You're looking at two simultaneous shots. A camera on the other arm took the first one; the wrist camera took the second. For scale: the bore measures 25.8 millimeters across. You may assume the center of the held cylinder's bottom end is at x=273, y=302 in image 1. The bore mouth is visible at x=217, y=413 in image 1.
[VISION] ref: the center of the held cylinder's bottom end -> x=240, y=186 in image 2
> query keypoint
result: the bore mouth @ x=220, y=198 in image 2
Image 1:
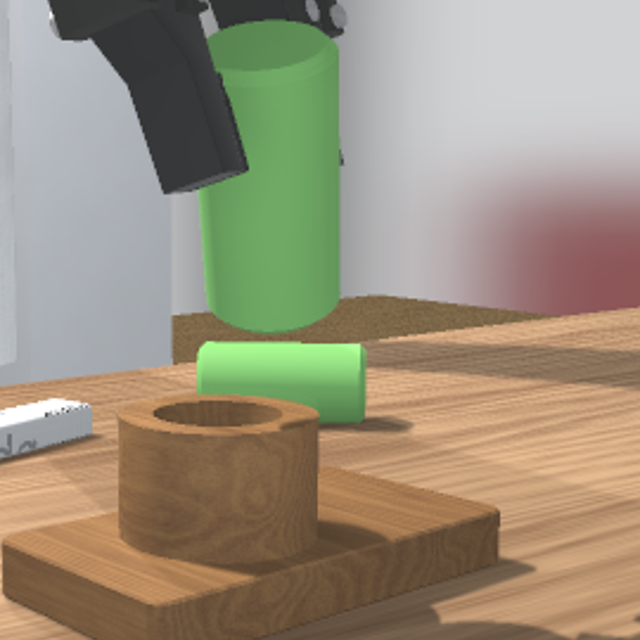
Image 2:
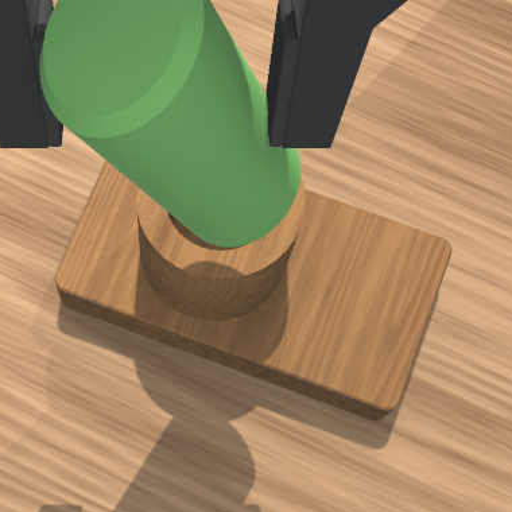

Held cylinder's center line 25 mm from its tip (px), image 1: x=268, y=188
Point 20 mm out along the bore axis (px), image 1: x=217, y=313
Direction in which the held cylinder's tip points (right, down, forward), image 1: [0.14, 0.81, 0.57]
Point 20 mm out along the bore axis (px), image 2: x=228, y=144
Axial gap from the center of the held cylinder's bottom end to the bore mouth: 2.24 cm
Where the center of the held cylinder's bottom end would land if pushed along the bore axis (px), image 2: x=230, y=242
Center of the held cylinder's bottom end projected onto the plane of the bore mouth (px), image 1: x=272, y=416
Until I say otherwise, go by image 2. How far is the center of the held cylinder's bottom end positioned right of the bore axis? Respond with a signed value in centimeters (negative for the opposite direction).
+0.38
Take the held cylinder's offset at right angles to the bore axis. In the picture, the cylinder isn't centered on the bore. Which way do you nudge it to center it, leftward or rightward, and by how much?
Leftward, 3.8 mm
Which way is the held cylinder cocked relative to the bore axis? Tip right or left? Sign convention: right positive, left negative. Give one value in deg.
+23
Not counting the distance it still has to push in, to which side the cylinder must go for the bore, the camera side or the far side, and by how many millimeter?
To the far side, 10.3 mm.
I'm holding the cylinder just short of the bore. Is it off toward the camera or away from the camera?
It's off toward the camera.
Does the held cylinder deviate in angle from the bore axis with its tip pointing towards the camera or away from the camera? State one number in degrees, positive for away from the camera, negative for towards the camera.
+13
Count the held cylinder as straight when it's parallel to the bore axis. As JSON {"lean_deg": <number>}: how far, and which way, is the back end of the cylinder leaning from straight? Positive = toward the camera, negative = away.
{"lean_deg": 13}
